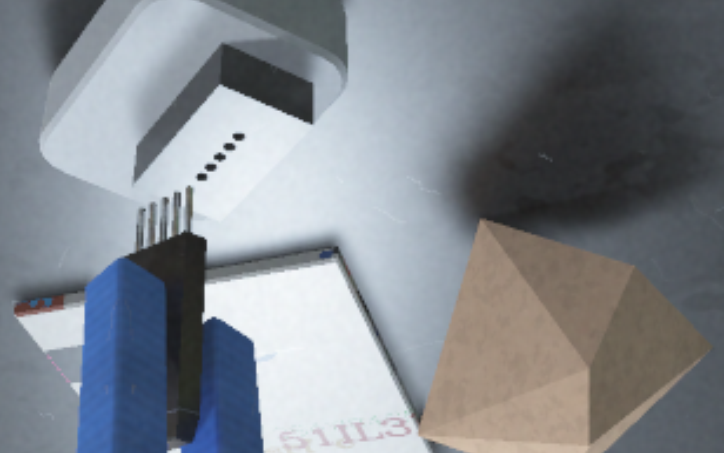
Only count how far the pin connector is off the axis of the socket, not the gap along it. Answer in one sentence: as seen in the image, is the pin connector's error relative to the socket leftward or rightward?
Its error is leftward.

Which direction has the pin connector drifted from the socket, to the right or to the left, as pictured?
It has drifted to the left.

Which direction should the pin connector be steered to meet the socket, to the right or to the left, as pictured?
It should be steered to the right.

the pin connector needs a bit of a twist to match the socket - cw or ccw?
ccw

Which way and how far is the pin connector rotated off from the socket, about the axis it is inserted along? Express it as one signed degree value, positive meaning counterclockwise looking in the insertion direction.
-11.9°

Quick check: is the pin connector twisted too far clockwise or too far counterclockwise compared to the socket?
clockwise

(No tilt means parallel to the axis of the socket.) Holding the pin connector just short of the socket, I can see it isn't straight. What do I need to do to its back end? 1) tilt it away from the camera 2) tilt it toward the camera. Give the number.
2
